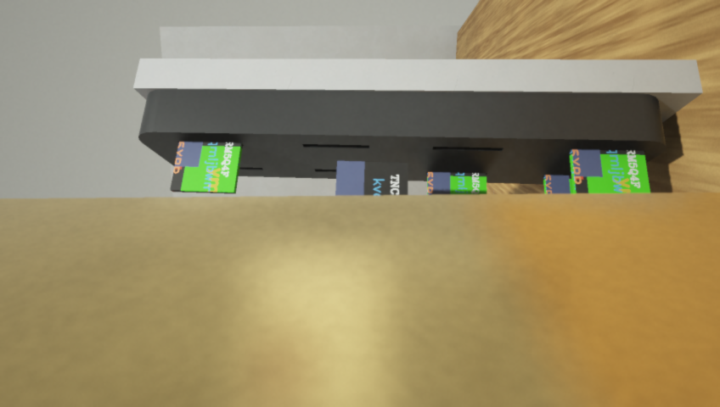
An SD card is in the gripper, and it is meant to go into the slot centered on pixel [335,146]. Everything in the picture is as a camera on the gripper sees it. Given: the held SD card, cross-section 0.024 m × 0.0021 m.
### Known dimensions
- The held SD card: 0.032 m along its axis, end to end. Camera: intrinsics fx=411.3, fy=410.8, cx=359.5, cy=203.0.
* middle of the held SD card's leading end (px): (372, 162)
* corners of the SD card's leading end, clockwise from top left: (337, 160), (407, 162), (407, 164), (337, 162)
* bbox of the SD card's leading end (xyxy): [337, 160, 407, 164]
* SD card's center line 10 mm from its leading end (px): (371, 190)
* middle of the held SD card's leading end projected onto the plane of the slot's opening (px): (373, 137)
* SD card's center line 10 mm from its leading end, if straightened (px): (371, 190)
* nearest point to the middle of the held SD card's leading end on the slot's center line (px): (334, 169)

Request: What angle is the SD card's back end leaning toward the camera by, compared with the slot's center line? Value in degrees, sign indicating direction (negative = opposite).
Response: 1

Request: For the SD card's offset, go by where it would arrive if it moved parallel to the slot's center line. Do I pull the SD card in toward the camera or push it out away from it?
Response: Push it out away from the camera, 9 mm.

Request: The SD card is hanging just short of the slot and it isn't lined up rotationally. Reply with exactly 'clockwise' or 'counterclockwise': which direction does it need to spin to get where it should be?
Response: counterclockwise

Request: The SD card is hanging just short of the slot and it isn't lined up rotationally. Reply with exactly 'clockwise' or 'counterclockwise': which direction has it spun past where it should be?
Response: clockwise
